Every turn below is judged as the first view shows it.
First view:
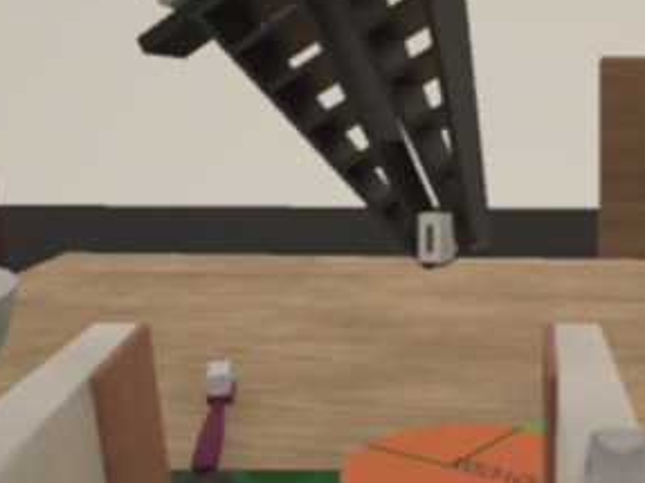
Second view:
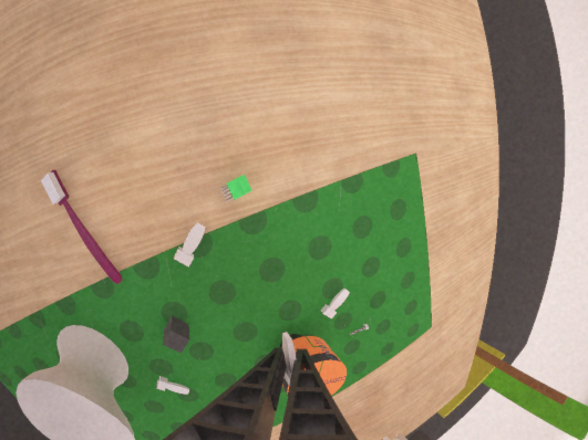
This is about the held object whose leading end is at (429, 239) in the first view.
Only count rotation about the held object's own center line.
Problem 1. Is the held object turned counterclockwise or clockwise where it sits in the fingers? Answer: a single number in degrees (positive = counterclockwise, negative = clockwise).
-28
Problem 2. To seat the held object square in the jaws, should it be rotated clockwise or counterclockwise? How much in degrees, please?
28° counterclockwise
